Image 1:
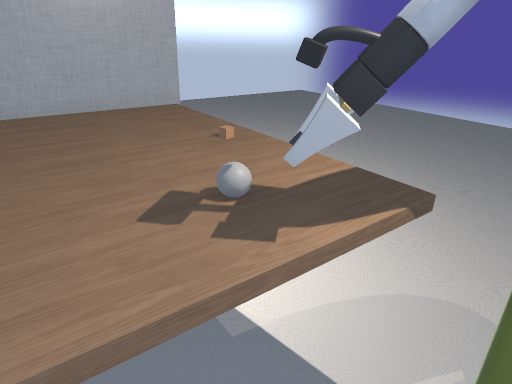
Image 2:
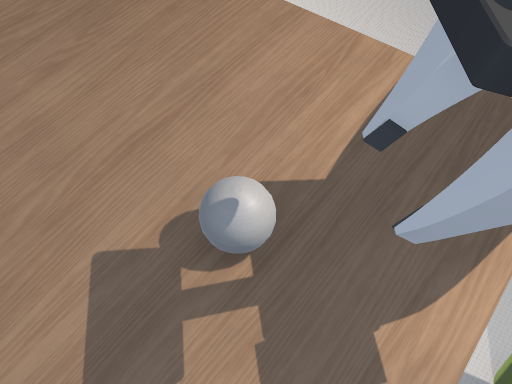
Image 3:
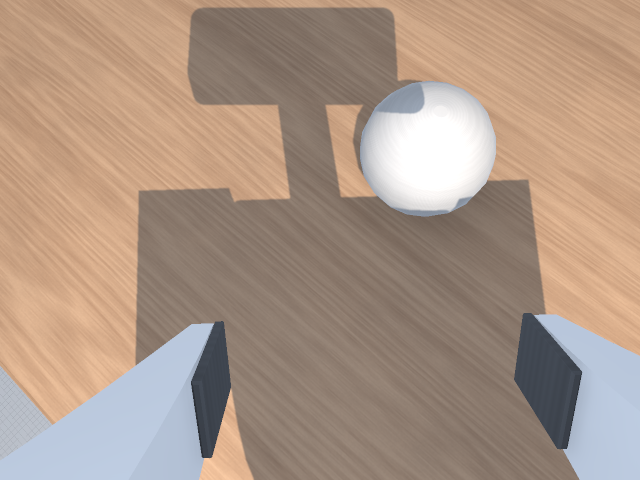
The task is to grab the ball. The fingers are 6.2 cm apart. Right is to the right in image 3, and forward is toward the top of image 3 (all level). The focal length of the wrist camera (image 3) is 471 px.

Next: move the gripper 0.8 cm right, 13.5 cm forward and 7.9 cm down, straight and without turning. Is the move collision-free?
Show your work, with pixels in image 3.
Path of the gripper's tip: (372, 350) to (363, 75)
Height above the table: 7.9 cm to 0.0 cm
After 7.5 cm, a finger hits the ball at (462, 154).
Answer: No
